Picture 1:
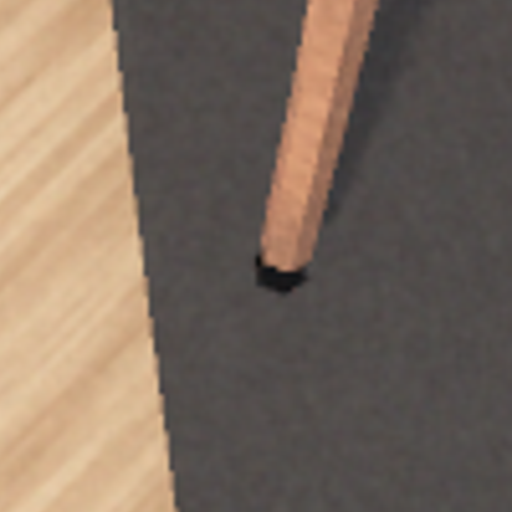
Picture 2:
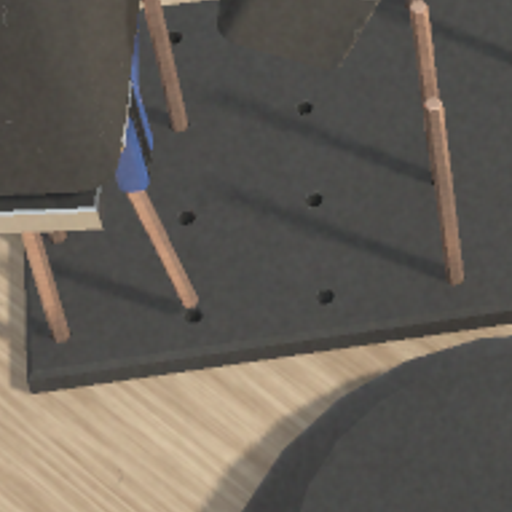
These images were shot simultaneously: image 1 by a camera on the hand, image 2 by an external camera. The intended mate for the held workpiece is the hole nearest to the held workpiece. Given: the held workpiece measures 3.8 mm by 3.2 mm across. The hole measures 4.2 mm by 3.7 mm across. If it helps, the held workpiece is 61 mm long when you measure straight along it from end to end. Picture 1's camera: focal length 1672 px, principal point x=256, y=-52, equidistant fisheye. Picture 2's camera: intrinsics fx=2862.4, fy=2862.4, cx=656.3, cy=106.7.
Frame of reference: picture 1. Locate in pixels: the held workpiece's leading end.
x=285, y=251

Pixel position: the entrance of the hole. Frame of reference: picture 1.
x=282, y=266

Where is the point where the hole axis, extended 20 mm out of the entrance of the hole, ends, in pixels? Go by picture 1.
x=296, y=176

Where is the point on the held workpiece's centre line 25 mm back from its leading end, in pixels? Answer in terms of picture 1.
x=331, y=53

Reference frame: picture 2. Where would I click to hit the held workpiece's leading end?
x=191, y=302

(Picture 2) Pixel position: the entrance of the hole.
x=193, y=315

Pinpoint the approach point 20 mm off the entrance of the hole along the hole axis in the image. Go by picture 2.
x=179, y=257

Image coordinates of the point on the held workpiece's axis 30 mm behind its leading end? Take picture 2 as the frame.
x=143, y=208

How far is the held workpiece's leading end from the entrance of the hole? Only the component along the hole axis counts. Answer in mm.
4 mm

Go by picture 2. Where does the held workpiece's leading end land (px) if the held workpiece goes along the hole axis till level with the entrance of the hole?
x=194, y=315

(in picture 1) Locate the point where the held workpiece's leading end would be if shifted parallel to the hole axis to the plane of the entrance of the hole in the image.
x=282, y=268

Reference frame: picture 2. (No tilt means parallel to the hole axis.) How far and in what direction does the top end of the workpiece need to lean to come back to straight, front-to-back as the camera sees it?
6.4° toward the camera

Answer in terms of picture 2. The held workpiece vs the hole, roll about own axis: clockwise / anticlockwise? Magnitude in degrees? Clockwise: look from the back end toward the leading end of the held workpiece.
clockwise, 2.0°

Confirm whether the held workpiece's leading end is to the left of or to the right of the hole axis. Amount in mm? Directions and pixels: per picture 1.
0 mm

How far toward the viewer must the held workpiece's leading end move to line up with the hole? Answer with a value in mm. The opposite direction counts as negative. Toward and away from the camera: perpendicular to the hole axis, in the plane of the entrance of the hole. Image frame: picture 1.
0
